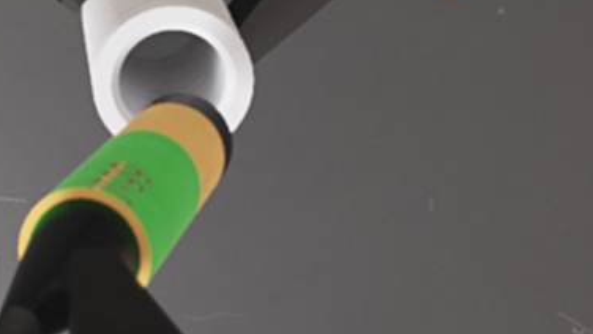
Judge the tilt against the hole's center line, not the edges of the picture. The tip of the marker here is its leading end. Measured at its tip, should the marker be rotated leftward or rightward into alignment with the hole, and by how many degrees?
Leftward, 13°
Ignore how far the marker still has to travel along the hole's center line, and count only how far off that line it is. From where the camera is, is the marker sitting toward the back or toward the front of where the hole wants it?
back
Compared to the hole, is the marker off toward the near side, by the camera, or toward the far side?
Toward the far side, 4 mm.
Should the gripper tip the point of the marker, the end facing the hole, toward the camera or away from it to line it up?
Toward the camera
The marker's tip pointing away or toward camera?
away
